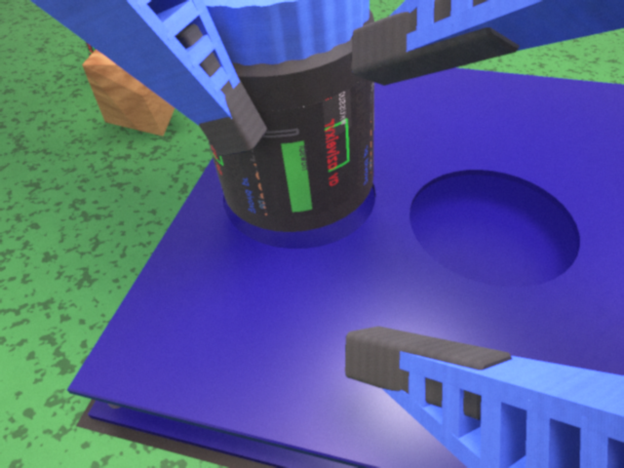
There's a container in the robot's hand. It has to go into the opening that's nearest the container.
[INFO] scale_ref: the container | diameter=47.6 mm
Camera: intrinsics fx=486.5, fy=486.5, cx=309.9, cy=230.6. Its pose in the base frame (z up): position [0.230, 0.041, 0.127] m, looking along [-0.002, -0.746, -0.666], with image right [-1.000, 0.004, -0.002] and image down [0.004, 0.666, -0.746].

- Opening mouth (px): x=299, y=191
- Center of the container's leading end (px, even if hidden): x=298, y=181
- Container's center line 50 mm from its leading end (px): x=276, y=27
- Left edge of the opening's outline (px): x=223, y=195
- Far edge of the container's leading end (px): x=296, y=141
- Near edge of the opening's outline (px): x=302, y=248
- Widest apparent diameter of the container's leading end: 136 px
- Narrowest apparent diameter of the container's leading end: 89 px
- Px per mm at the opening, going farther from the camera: 2.0
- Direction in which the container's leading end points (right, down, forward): [0.09, 0.68, 0.73]
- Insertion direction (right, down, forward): [0.02, 0.69, 0.72]
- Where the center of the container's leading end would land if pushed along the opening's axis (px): x=299, y=192
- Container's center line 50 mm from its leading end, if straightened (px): x=290, y=26
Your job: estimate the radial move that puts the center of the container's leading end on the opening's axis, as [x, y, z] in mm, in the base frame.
[-0.1, -0.2, 0.0]
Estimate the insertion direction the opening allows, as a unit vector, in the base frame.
[-0.02, -0.08, -1.00]
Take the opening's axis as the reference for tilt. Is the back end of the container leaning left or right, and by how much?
Left, 4°
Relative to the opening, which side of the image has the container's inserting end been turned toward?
Right
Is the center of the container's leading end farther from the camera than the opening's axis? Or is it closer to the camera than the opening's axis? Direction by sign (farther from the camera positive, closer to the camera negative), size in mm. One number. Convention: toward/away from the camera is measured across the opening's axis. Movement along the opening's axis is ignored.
-0.2
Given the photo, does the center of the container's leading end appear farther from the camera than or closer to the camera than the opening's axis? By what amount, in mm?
Closer, 0.2 mm
